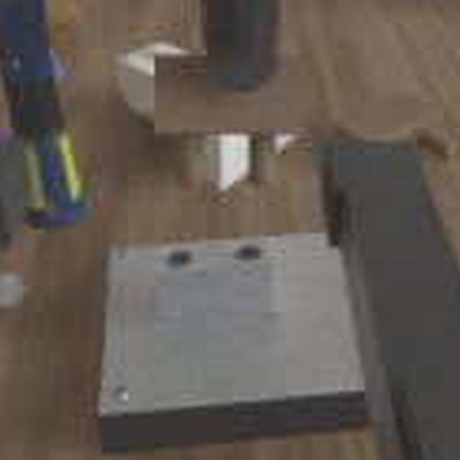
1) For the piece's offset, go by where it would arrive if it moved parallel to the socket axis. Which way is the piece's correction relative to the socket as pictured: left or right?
Left
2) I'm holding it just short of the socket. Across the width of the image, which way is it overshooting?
To the right.
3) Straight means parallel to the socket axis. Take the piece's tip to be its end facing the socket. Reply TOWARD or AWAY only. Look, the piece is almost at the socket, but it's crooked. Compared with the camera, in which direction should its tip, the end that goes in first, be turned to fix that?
AWAY
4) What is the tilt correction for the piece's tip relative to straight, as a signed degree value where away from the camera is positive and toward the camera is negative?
+21°
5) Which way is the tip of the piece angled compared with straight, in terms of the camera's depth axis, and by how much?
Toward the camera, 21°
